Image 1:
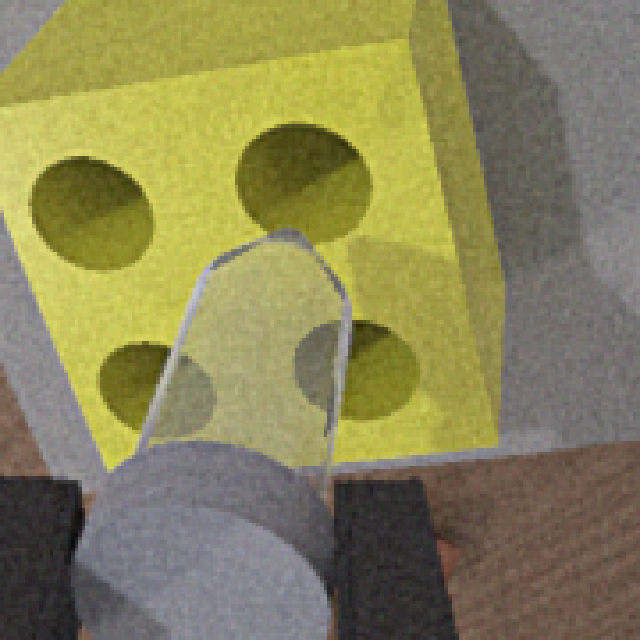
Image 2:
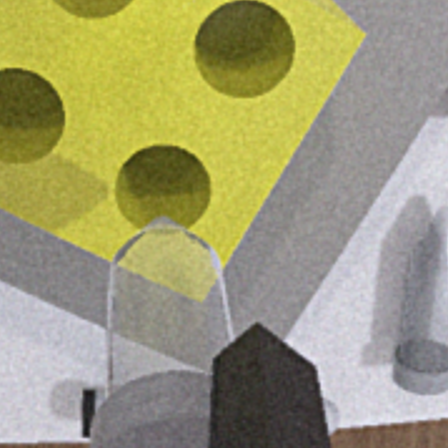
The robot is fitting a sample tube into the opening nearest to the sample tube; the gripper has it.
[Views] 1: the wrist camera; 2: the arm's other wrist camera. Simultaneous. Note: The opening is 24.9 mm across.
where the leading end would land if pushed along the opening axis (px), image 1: (308, 184)
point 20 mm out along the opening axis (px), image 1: (284, 243)
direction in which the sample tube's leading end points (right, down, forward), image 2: [-0.17, -0.39, 0.90]
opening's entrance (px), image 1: (303, 185)
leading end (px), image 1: (289, 244)
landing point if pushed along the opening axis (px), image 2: (161, 193)
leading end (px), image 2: (162, 228)
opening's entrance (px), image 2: (163, 190)
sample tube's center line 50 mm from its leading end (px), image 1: (243, 425)
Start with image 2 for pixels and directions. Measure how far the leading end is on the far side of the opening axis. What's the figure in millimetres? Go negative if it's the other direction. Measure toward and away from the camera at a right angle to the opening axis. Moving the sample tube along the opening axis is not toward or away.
0.8
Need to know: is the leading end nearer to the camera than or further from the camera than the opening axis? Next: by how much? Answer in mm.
further, 0.8 mm
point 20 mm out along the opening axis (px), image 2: (164, 223)
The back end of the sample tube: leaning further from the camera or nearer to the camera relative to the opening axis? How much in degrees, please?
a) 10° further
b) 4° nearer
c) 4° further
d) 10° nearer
c
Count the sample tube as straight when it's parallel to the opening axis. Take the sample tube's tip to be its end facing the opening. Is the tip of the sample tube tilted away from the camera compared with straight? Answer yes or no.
no
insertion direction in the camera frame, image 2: [-0.17, -0.33, 0.93]
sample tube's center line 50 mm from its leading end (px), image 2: (171, 358)
